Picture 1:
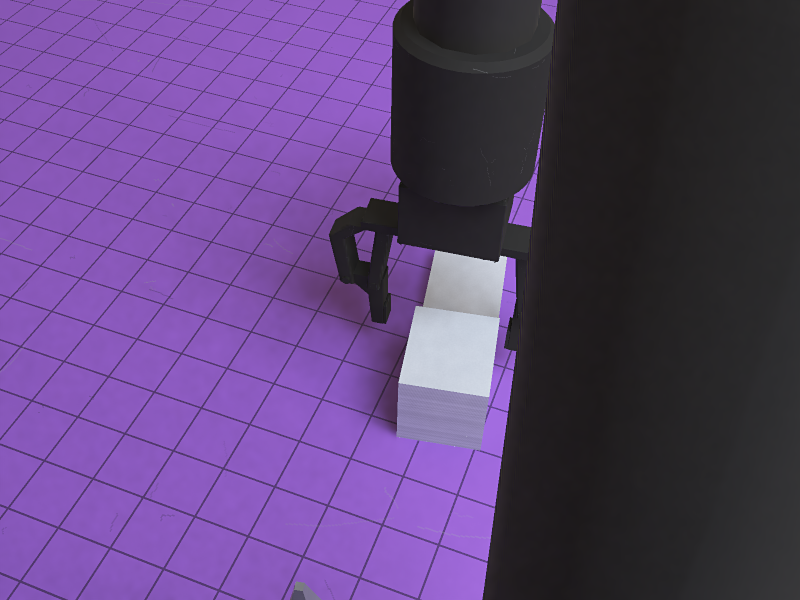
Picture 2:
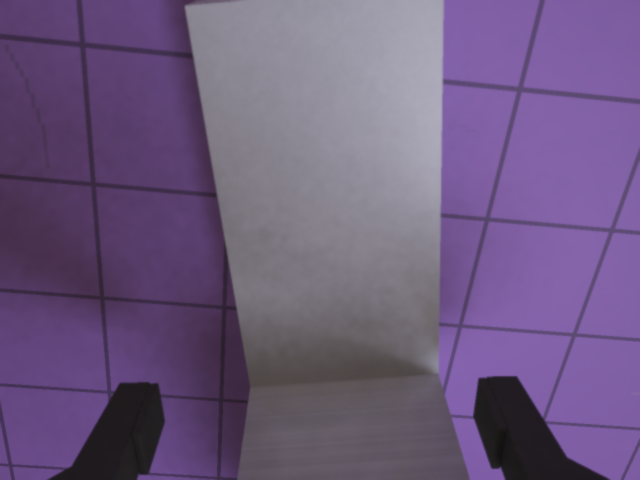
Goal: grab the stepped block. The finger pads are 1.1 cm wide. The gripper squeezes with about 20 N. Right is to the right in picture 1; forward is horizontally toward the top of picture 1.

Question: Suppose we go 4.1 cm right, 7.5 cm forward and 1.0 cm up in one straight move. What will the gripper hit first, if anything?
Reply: Nothing
